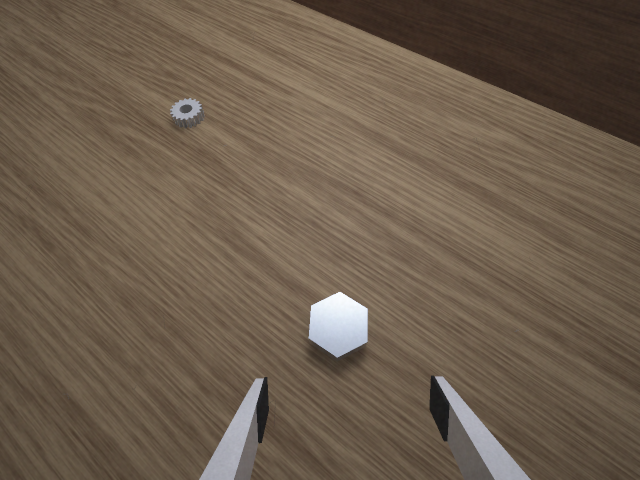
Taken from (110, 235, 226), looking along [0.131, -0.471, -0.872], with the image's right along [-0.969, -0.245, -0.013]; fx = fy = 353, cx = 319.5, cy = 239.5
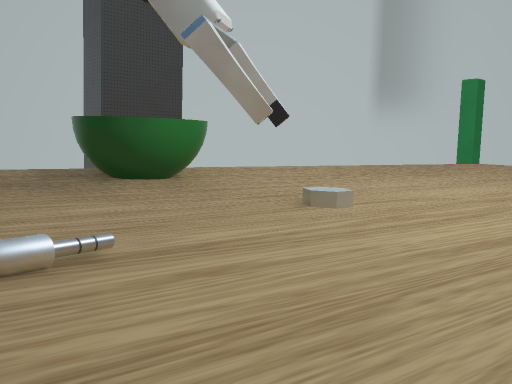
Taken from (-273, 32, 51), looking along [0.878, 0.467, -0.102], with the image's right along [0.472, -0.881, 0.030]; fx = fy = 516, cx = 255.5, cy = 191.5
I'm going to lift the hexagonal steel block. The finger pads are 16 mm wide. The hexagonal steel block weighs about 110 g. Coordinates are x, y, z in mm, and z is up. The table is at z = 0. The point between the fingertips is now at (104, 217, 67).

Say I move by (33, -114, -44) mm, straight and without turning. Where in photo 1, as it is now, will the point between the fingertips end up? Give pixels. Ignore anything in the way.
(332, 213)

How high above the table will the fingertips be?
22 mm

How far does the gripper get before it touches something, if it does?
All the way

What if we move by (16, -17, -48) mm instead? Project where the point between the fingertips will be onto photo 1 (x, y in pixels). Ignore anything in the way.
(321, 363)

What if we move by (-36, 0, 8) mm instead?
(441, 415)

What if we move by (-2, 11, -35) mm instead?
(343, 424)

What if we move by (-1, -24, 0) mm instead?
(361, 337)

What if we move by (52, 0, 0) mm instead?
(231, 361)

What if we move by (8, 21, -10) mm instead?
(317, 443)
